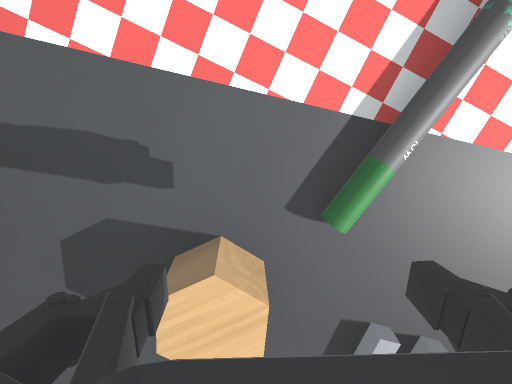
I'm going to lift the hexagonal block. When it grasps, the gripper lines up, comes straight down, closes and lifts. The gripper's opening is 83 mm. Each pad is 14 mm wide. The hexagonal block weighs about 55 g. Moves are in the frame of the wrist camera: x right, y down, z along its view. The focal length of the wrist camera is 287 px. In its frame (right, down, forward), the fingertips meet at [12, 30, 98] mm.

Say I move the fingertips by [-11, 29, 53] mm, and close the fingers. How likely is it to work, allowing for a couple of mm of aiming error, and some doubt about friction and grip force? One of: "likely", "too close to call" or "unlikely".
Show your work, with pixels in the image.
Open fingertips: [177, 306] and [333, 303]
Their height above the table: 23 mm
Way in: a finger hits the hexagonal block at [170, 339].
Answer: unlikely

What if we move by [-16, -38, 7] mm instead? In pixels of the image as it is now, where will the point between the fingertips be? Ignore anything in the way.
[244, 170]

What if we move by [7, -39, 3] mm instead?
[307, 166]

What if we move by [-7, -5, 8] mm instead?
[268, 260]

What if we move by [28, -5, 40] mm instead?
[337, 244]

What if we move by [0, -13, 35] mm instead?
[280, 228]

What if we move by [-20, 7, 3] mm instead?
[232, 296]

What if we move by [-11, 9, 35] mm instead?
[257, 276]
